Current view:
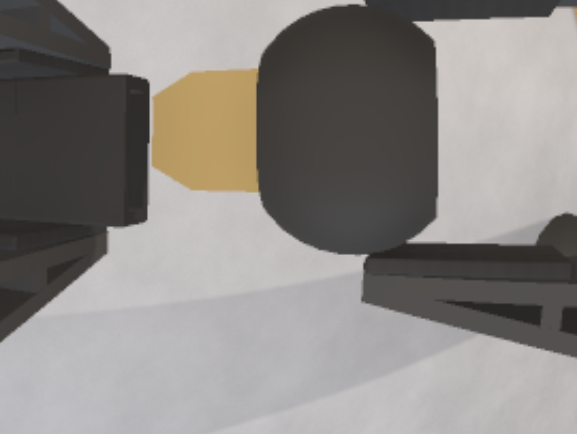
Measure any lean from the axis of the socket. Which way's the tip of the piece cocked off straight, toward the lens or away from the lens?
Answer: Away
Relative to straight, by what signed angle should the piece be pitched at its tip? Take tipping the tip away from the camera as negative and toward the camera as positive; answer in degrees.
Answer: +2°
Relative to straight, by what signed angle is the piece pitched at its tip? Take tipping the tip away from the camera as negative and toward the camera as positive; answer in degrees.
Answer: -2°
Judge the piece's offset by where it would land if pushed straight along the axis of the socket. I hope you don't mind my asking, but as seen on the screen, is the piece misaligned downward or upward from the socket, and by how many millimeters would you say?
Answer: Upward, 3.0 mm
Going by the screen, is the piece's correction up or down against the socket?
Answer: The correction is down on the screen.
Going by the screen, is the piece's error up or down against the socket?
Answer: The error is up on the screen.
